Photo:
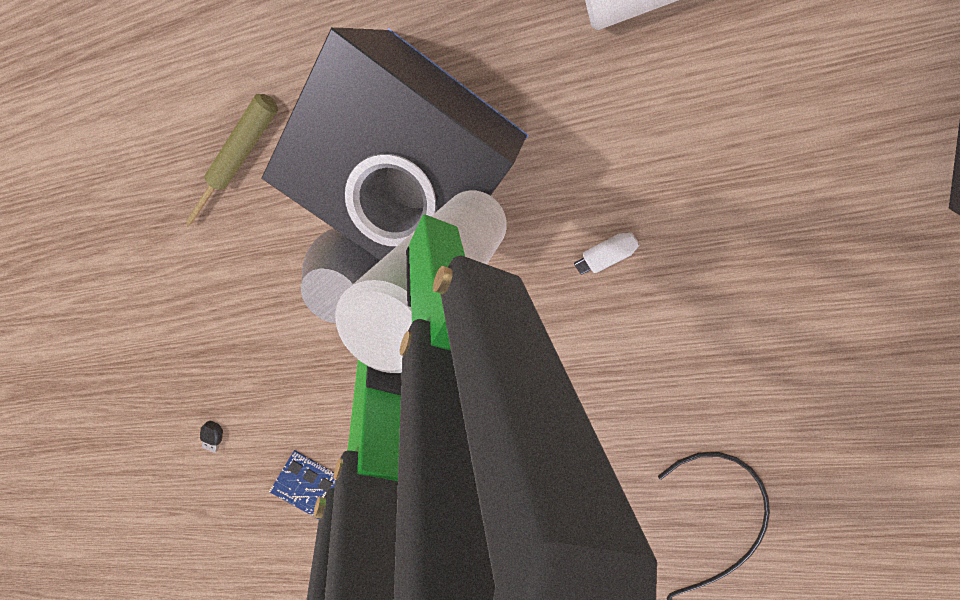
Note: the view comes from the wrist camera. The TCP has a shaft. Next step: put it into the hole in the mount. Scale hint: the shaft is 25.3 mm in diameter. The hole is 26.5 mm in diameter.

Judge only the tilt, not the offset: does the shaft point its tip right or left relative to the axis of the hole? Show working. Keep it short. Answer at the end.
Tip at (475, 221)
50 mm back along its center line: (433, 270)
If it were straight, that would be at (448, 273)
The difference has a component of 14.8 px left
At about 3.24 px/mm, that's 14.8 / 3.24 = 4.6 mm
Its back end leans asin(4.6 / 50) = 5° that way, so its tip points right
Answer: right

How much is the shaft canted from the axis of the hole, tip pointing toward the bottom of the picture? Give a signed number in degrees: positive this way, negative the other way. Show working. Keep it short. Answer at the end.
Tip at (475, 221)
50 mm back along its center line: (433, 270)
If it were straight, that would be at (448, 273)
The difference has a component of 1.8 px toward the top of the picture
At about 3.04 px/mm, that's 1.8 / 3.04 = 0.6 mm
Its back end leans asin(0.6 / 50) = 1° that way, so its tip points toward the bottom of the picture
Answer: 1

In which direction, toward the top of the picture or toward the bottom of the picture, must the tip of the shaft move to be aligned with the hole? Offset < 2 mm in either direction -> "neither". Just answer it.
up
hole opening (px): (389, 202)
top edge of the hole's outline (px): (386, 168)
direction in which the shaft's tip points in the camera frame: [0.25, -0.43, 0.87]
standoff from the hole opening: 2.4 mm
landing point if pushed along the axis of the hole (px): (476, 219)
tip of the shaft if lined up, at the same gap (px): (387, 204)
